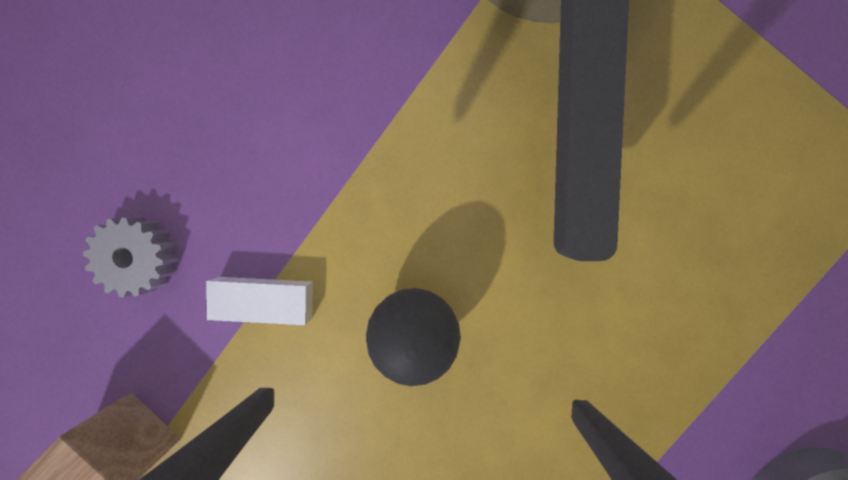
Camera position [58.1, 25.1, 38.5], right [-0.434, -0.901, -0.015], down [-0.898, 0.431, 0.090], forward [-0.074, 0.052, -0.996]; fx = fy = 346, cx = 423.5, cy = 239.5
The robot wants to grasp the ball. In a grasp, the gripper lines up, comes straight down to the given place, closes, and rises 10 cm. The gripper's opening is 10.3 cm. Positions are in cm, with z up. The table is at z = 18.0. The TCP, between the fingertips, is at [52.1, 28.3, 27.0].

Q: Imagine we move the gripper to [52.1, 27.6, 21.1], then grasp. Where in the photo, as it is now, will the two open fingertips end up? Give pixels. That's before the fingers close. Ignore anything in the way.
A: [337, 330] and [537, 337]

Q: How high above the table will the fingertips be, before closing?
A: 3.1 cm

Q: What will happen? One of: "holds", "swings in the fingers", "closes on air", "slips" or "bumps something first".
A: holds
